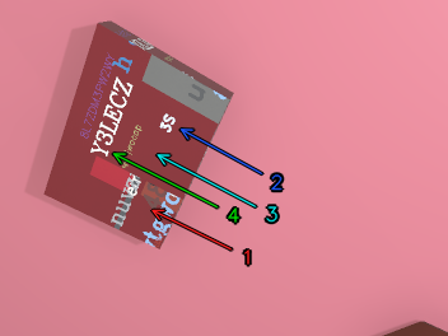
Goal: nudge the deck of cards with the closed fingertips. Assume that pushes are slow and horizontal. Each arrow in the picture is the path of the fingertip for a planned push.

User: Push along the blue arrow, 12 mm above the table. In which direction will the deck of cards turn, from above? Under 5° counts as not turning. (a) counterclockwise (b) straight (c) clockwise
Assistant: a
